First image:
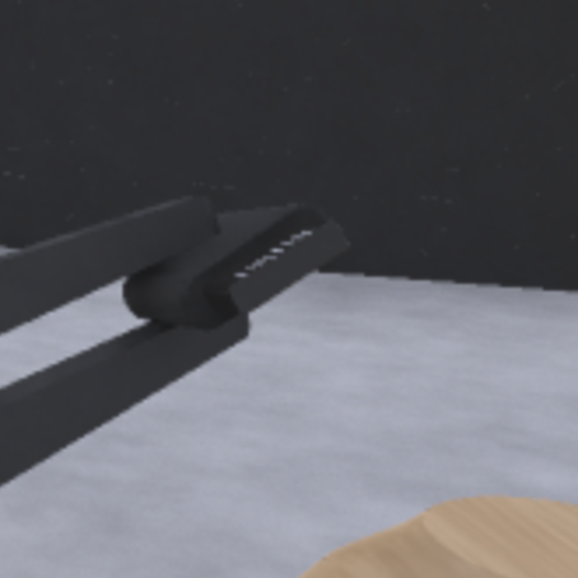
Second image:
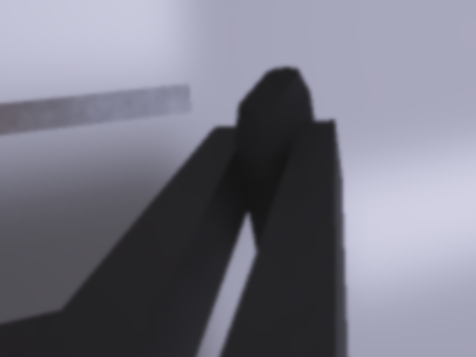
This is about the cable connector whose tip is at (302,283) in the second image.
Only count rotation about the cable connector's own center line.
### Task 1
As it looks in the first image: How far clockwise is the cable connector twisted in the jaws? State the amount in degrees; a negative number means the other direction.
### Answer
-10

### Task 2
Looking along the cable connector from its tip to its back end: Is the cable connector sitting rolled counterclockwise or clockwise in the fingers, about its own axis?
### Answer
Counterclockwise

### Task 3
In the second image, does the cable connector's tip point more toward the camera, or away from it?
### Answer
Away

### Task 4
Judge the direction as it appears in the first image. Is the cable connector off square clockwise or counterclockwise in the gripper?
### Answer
Counterclockwise
